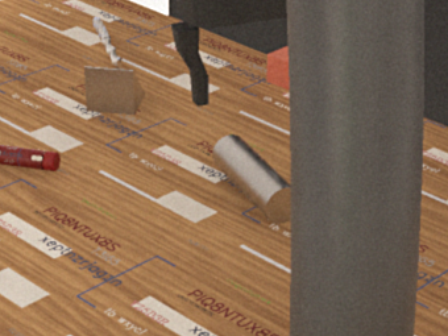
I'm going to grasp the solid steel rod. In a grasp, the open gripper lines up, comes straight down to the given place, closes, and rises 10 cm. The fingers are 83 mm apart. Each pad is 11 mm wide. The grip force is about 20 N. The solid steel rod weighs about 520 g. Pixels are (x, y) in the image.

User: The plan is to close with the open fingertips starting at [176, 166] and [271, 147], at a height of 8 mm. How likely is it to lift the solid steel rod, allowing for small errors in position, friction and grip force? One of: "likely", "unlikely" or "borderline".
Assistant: unlikely
